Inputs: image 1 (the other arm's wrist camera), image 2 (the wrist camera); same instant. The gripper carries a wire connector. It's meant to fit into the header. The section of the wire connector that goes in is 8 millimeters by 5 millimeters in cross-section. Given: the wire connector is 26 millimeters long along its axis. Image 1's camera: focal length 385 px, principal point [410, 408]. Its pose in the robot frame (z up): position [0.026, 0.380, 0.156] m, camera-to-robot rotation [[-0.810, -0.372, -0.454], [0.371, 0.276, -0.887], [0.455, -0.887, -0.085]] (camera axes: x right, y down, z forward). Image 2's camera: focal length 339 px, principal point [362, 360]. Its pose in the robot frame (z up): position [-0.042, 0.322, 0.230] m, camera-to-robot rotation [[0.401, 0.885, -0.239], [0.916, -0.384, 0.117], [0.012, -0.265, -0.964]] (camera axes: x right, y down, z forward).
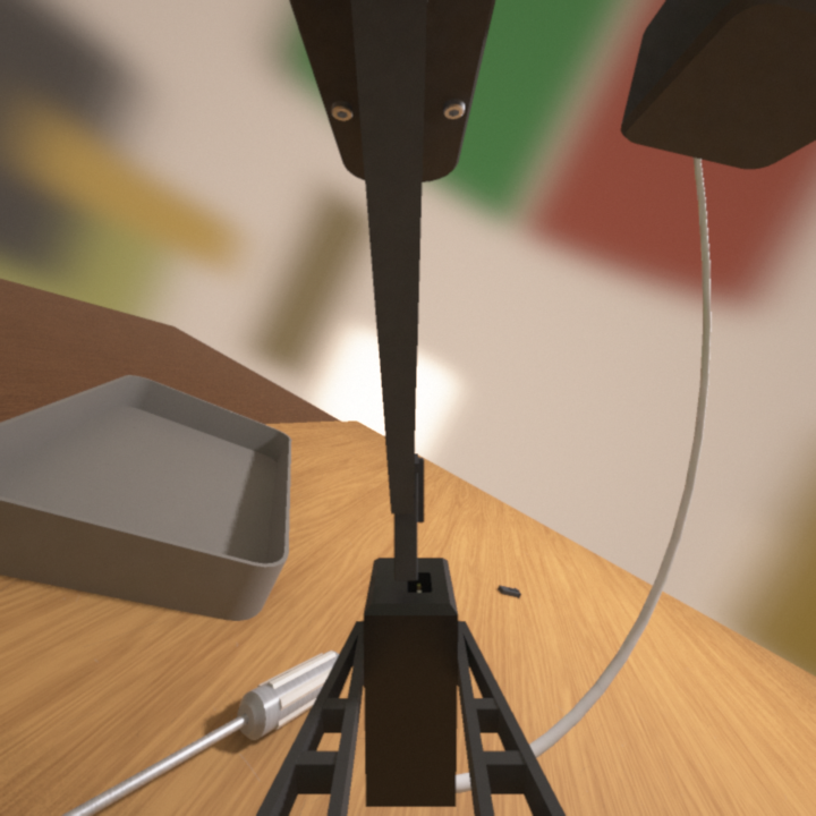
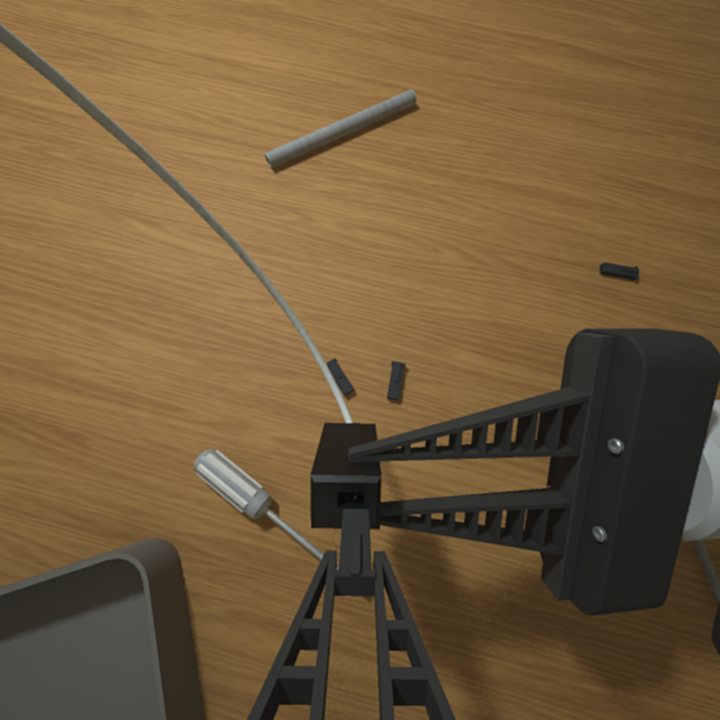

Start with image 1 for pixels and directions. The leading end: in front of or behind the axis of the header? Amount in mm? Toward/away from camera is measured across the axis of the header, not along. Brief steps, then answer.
Image 1: leading end at [405, 571], header at [419, 582]
Image 2: leading end at [356, 515], header at [350, 500]
Let g be the gap along the axis, d the offset away from image 1's camera, and s the offset to the right in image 1
s ≈ -3.0 mm
In image 1 it looks 2.1 mm out along the axis: 0.87 g + 0.5 d + 0.01 s = 2.1
In image 2 it looks 1.8 mm across the axis (right is positive): -1.0 d - 0.02 s = 1.8
Solving: g = 3.4 mm, d = -1.7 mm
Answer: 1.7 mm in front
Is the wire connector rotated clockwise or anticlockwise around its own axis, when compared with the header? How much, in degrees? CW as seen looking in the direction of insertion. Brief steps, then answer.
Across its leading end, its midline runs from [394, 571] to [417, 571]
Matched to the header, that would run from [394, 571] to [417, 571]
So it's rolled about 0°
Answer: 0°
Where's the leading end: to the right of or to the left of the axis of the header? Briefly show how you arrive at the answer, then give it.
Leading end at [405, 571], header at [419, 582]
Gap along the axis ≈ 3.4 mm
Pushed straight in, it lands at [405, 586]
Its miss has a component of 13.4 px to the left
Scale that way ≈ 4.47 px/mm
Offset = 13.4 / 4.47 = 3.0 mm
Answer: Left
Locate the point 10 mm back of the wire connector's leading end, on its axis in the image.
[405, 528]
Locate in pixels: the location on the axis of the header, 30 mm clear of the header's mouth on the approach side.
[419, 451]
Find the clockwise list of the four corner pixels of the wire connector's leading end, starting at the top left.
[395, 562], [416, 562], [417, 581], [393, 581]
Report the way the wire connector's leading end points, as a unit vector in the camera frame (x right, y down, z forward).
[0.00, 1.00, 0.10]
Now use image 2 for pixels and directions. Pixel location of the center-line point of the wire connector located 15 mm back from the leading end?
[355, 552]
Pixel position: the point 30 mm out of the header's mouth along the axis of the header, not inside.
[347, 579]
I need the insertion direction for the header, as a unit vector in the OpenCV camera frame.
[-0.01, -0.20, 0.98]
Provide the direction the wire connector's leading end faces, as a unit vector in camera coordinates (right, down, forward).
[-0.01, -0.20, 0.98]
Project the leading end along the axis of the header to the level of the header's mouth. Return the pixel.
[356, 508]
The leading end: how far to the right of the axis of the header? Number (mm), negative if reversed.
1.8
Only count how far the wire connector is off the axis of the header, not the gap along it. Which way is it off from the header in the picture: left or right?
Right
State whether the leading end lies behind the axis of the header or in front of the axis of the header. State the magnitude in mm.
3.0 mm behind
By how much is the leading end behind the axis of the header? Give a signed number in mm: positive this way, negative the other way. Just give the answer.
3.0
